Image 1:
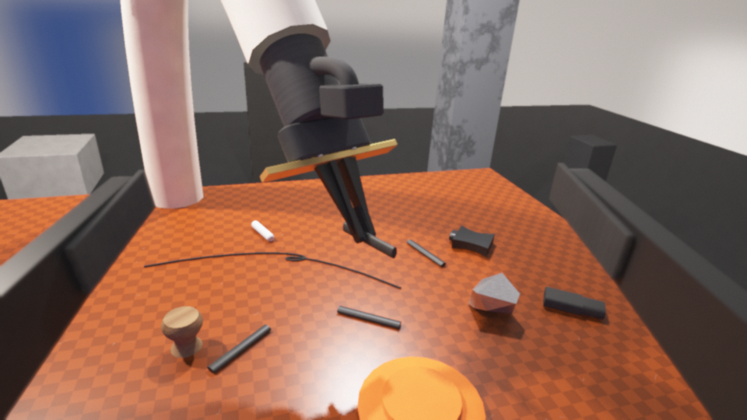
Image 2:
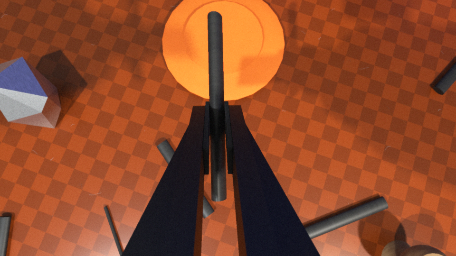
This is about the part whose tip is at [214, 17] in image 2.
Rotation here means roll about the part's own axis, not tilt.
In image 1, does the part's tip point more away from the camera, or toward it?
Toward

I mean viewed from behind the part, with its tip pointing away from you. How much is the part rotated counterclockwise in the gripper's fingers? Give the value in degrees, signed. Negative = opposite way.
8
